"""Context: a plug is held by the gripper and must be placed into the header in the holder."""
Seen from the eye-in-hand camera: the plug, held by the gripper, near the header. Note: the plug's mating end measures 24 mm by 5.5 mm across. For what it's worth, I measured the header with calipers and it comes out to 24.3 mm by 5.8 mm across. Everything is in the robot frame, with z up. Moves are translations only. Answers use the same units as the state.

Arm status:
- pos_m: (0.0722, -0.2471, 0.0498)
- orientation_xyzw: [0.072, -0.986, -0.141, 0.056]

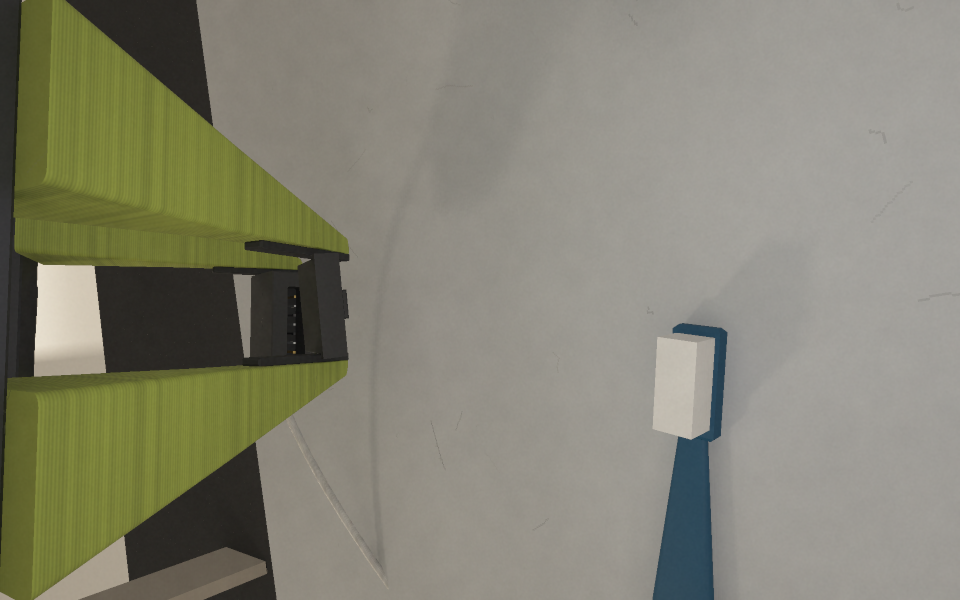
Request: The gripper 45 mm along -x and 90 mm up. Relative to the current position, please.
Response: (-0.0450, 0.0000, 0.0900)
